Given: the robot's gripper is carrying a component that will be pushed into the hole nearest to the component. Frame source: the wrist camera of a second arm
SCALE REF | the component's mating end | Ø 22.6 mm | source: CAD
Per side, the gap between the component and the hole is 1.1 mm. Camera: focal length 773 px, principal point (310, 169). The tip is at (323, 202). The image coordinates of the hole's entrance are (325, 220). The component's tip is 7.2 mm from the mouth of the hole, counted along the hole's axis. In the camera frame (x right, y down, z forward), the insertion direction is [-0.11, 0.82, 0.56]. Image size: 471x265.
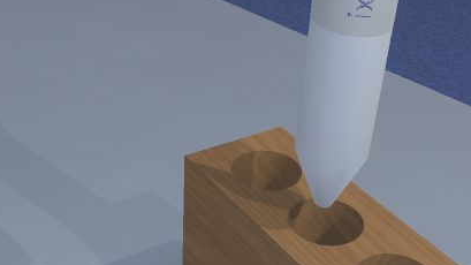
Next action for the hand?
Shift the component 1.7 mm right. Then push it straight in.

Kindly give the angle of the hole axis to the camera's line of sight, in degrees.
52.7 degrees

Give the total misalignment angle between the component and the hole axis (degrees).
0.8 degrees
